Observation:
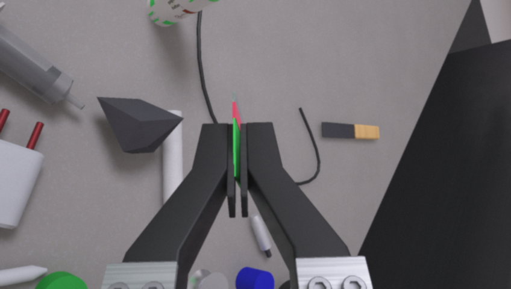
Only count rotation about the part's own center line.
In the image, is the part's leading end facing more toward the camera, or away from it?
Away
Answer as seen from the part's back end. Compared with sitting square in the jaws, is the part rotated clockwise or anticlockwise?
Anticlockwise
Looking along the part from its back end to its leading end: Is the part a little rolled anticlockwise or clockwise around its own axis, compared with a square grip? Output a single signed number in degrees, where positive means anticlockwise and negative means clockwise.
+6
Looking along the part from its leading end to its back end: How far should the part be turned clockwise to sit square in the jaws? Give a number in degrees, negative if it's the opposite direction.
-6
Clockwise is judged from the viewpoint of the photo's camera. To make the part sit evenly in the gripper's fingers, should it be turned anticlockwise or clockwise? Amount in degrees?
Clockwise, 6°
